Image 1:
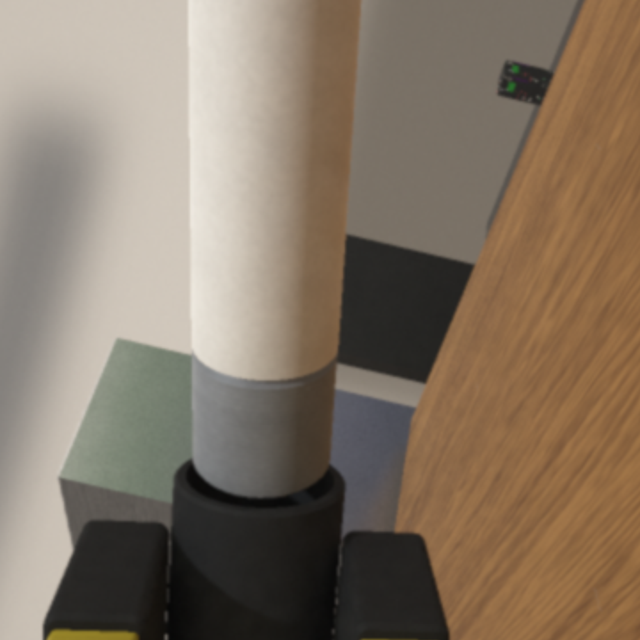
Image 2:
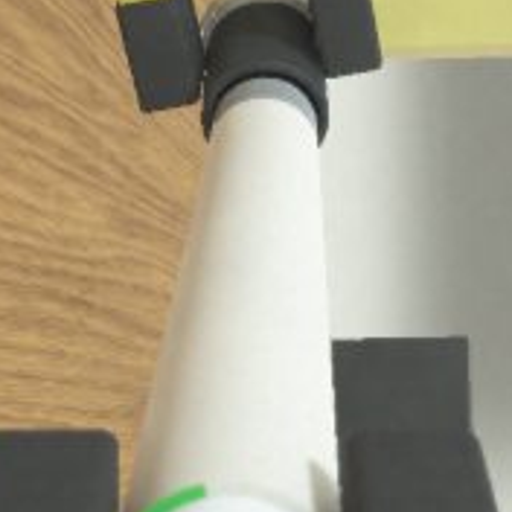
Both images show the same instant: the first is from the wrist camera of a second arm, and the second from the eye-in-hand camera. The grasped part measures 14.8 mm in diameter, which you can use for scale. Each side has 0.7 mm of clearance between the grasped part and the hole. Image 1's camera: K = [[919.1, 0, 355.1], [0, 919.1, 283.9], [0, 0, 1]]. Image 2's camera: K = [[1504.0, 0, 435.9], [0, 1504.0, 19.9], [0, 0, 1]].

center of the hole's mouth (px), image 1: (260, 476)
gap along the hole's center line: 1.7 mm
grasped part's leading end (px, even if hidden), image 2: (265, 126)
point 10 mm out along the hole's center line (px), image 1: (266, 388)
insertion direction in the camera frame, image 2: [-0.10, -0.40, 0.91]
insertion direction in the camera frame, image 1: [-0.08, 0.98, 0.19]
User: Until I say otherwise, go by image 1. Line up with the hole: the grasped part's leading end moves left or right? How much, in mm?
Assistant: 0.0 mm
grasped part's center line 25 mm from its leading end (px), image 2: (261, 171)
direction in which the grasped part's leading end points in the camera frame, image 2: [-0.09, -0.16, 0.98]
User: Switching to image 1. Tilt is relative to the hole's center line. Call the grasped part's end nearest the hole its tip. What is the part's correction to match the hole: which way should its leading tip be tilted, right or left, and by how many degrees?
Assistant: Left, 2 degrees
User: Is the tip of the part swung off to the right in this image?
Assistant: Yes.
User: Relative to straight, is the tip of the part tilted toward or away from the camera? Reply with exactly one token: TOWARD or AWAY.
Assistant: AWAY
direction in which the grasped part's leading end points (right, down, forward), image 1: [-0.07, 0.90, 0.43]
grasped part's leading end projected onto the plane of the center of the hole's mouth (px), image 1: (261, 475)
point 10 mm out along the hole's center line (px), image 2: (265, 153)
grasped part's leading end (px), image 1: (262, 461)
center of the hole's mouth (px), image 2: (265, 120)
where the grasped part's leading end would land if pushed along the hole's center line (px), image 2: (265, 121)
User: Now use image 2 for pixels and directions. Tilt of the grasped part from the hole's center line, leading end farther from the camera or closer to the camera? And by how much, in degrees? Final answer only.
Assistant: 14 degrees farther
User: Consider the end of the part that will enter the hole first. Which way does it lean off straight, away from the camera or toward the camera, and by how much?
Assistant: Away from the camera, 14°
